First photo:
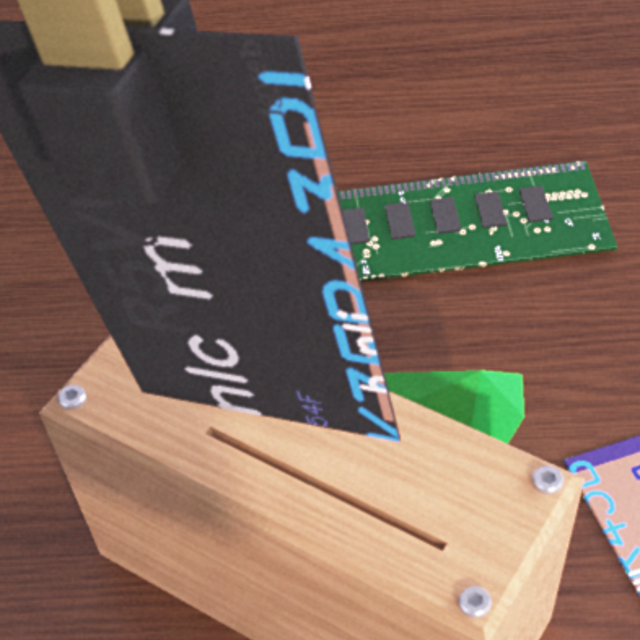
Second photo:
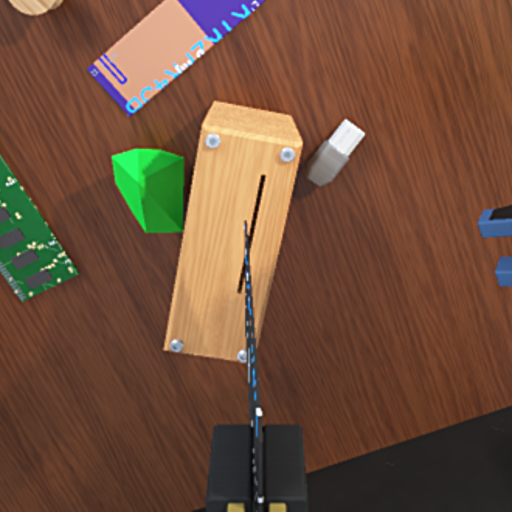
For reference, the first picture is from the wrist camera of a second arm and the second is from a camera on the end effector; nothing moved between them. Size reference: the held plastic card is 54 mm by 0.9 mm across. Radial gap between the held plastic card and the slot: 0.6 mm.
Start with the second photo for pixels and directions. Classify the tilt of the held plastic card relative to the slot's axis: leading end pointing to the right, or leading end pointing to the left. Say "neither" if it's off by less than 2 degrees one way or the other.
left
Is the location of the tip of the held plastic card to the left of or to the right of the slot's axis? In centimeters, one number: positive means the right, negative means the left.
-0.2
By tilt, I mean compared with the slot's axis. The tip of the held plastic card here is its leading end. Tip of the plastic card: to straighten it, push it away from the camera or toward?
Away
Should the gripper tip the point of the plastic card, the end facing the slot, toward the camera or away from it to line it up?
Away from it
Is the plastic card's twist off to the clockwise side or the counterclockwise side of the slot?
counterclockwise
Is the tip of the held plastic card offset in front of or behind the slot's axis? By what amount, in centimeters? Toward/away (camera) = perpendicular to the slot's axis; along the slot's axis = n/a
behind, 1.1 cm
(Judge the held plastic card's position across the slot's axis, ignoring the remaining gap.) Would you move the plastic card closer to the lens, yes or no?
Yes
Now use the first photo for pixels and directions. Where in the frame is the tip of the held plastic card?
[265, 415]
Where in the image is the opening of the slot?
[321, 486]
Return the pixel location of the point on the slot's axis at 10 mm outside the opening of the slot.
[318, 457]
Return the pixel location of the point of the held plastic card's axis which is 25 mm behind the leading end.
[230, 330]
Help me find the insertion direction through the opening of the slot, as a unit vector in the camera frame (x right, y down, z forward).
[0.07, 0.58, 0.81]
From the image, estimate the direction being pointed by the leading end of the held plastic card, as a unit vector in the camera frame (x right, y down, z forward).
[0.22, 0.57, 0.80]
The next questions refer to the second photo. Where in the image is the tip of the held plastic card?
[246, 279]
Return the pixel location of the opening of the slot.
[251, 235]
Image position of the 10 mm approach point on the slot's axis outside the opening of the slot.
[250, 246]
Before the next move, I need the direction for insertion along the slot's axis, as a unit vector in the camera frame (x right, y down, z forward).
[-0.02, -0.23, 0.97]
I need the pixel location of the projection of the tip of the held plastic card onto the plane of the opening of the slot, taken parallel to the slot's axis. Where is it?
[246, 259]
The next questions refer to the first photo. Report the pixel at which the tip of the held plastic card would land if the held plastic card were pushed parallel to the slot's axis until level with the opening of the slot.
[273, 463]
